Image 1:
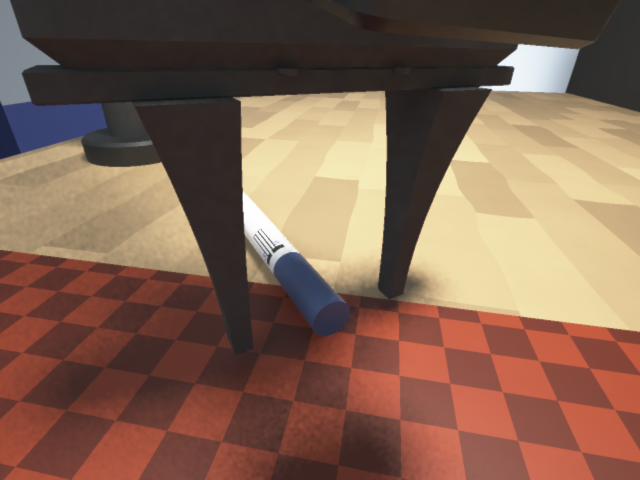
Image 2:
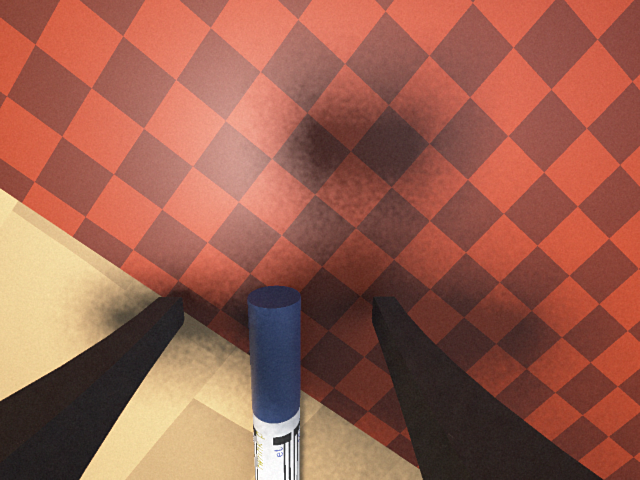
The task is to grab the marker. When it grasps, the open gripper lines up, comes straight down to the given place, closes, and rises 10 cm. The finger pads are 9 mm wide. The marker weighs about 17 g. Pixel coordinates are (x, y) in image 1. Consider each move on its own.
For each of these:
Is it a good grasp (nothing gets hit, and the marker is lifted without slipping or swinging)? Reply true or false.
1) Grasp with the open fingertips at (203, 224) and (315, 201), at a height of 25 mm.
false
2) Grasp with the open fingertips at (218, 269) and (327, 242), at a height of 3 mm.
true
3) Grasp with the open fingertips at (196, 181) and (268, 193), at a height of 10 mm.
false
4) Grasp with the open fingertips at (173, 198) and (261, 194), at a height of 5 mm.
false
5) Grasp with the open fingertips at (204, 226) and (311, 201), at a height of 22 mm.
false
